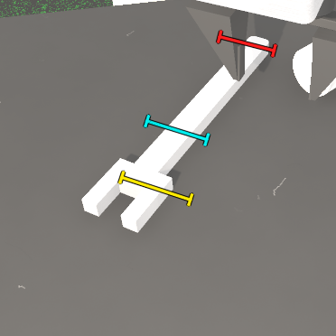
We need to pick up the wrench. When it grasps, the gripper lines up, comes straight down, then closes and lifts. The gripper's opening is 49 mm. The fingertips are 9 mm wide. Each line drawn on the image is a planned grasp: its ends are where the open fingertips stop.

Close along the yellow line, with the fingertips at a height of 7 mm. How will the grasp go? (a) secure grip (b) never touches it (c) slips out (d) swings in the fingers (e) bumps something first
e
